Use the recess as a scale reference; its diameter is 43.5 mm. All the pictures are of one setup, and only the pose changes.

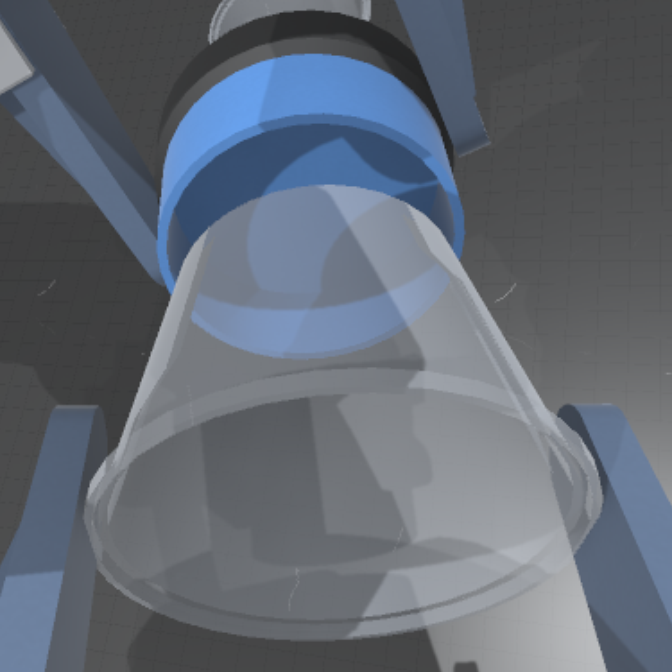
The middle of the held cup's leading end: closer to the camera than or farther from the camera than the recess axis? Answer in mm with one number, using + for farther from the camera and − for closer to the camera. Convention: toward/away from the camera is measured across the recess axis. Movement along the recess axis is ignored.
-3
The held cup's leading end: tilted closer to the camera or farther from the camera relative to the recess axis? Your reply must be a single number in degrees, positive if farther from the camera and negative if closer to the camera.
-3.8
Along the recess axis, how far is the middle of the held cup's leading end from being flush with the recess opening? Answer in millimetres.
13 mm

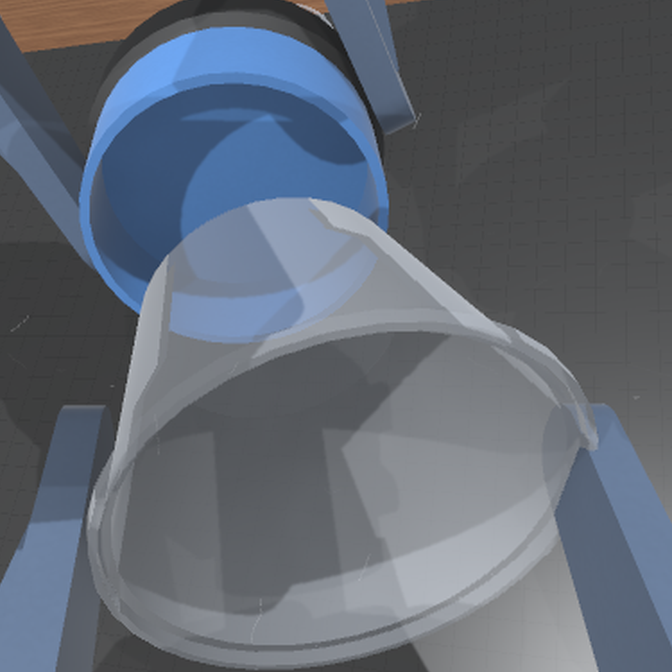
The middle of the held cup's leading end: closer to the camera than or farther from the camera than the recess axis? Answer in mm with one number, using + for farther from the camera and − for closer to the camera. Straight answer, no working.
6
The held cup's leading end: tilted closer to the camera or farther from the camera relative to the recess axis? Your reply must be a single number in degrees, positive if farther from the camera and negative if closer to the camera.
0.5
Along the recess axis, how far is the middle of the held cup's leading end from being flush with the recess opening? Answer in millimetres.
16 mm

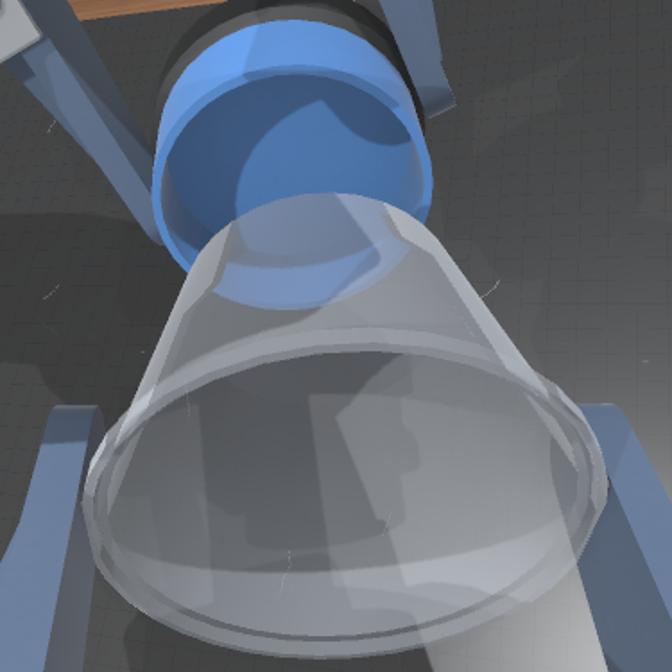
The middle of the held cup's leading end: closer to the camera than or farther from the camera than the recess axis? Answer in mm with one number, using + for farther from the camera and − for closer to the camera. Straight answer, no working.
0
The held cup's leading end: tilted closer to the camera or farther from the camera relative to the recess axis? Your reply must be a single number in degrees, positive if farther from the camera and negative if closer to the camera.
0.0
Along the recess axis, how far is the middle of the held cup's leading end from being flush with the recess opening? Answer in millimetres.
29 mm

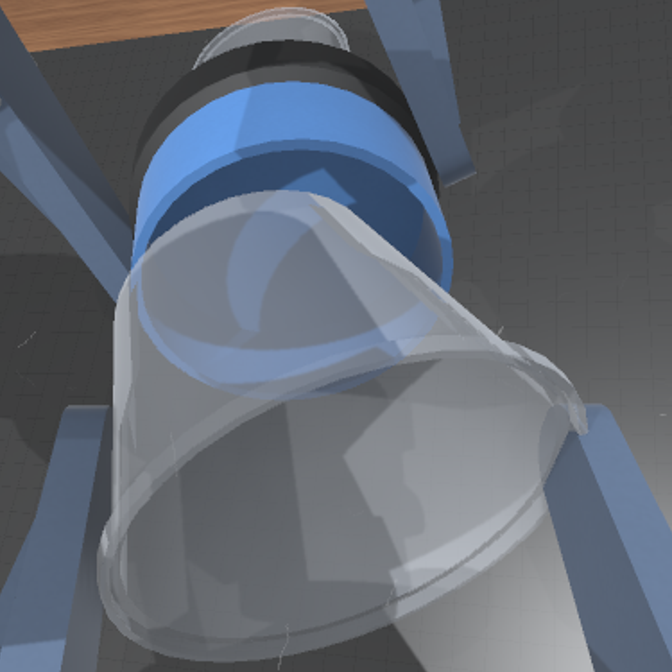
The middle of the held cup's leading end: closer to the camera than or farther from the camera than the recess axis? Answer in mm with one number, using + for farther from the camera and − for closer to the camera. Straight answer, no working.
-1
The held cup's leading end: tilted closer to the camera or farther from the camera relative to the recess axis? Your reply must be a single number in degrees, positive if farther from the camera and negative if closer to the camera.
-5.6
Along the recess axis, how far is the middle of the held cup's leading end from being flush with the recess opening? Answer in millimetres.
5 mm

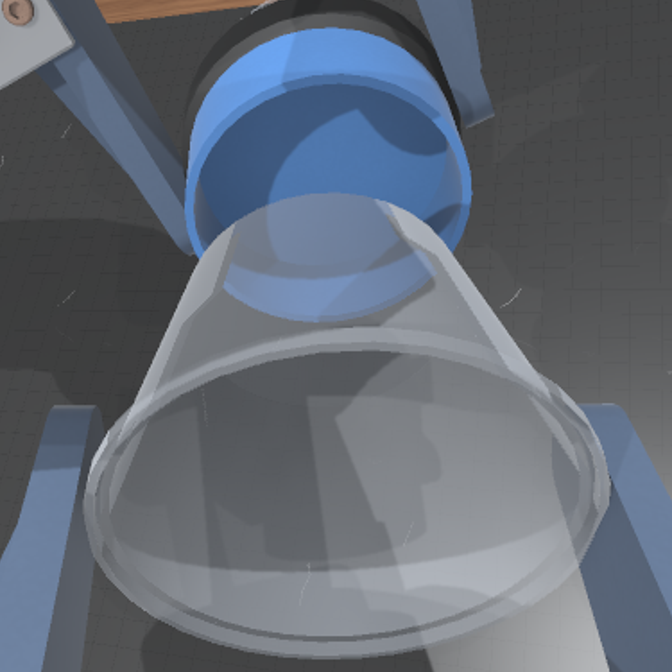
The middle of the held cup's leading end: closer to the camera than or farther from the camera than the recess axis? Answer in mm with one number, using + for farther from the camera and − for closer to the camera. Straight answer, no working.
0
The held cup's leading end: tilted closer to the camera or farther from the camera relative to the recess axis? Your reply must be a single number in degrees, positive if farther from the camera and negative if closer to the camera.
0.0
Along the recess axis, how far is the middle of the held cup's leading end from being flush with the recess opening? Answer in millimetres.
25 mm

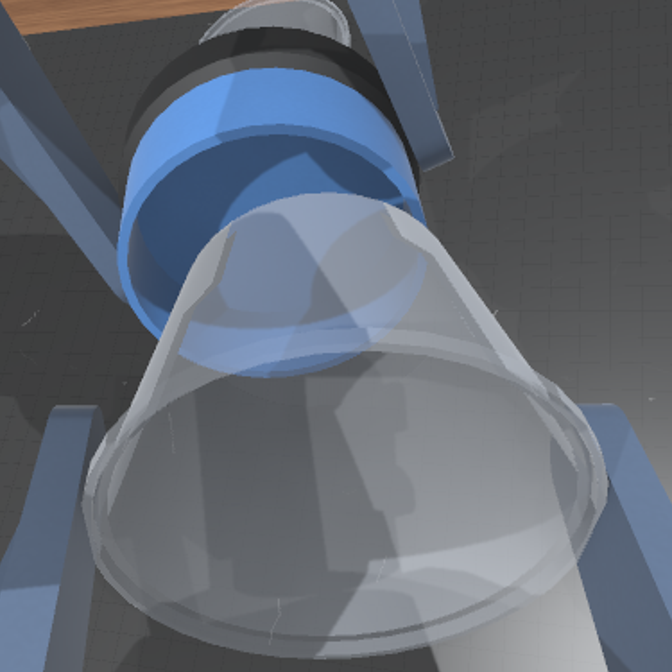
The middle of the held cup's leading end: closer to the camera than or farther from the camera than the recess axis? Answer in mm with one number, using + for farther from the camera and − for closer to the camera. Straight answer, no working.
1
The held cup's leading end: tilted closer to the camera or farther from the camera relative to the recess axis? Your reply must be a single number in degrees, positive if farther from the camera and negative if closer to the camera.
0.5
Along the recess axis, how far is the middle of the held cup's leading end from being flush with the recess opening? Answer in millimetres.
10 mm

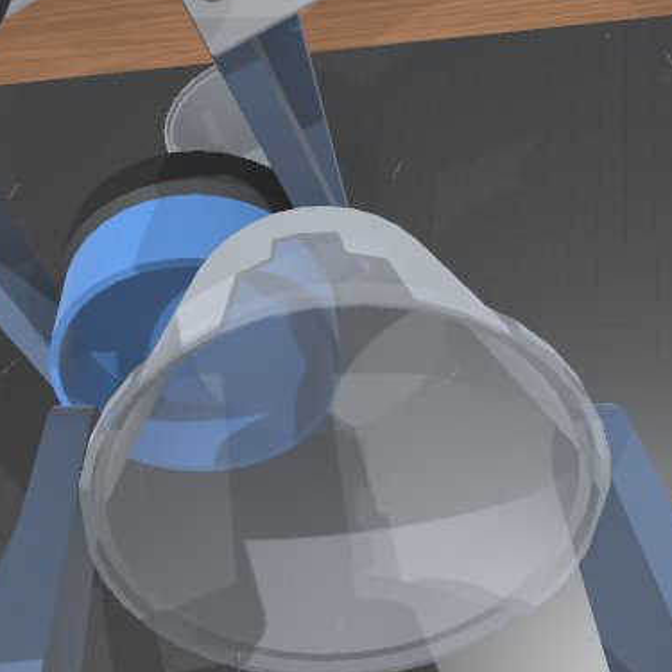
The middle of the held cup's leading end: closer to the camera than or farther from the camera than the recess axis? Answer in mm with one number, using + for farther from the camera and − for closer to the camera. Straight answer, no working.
-13
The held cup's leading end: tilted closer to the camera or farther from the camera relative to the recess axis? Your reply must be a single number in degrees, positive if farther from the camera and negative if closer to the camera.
8.3
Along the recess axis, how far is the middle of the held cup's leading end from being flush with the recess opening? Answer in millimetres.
5 mm

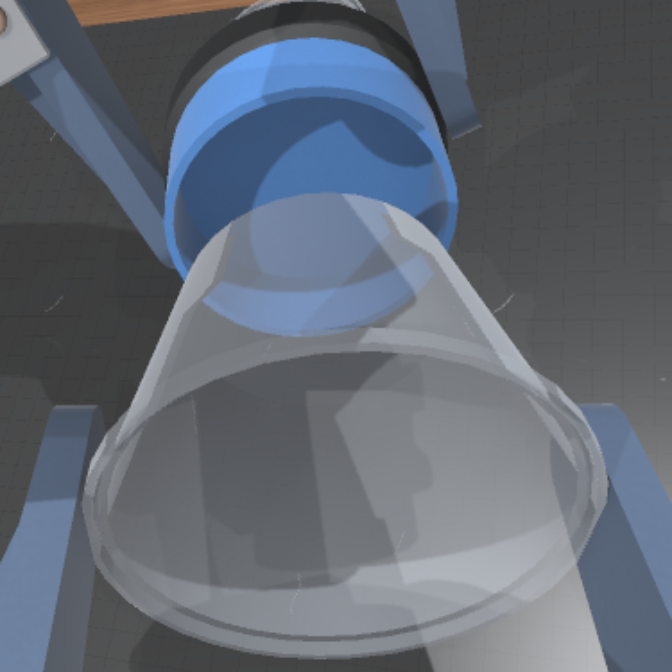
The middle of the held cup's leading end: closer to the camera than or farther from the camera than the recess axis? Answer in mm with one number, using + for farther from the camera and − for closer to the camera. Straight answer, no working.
0
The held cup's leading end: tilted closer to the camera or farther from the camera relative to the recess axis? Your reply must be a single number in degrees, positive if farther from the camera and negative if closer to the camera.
0.0
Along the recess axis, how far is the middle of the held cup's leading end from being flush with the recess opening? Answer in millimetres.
21 mm
